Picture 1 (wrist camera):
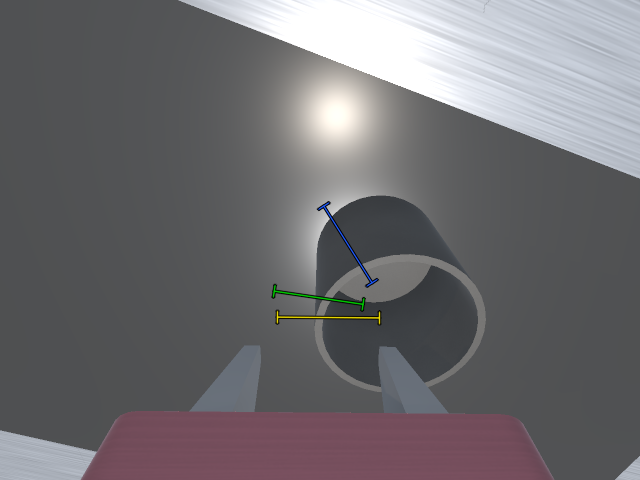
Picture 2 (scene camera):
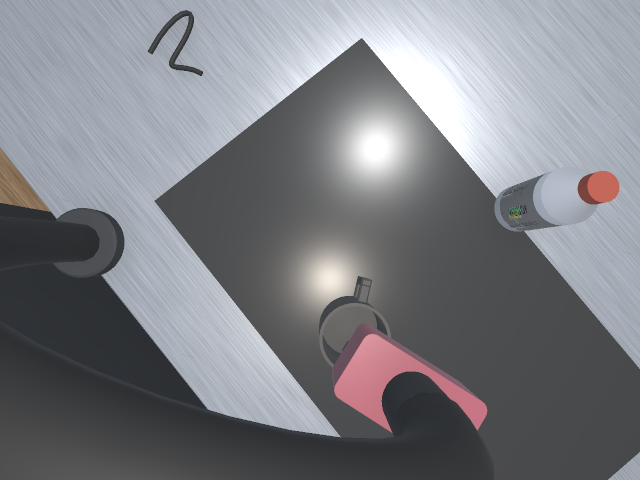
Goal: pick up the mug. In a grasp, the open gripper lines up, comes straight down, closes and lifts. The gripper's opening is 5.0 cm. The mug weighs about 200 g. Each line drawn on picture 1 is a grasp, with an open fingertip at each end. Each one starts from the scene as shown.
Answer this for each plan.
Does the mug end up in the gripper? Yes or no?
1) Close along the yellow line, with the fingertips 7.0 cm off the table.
Yes
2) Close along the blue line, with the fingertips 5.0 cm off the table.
Yes
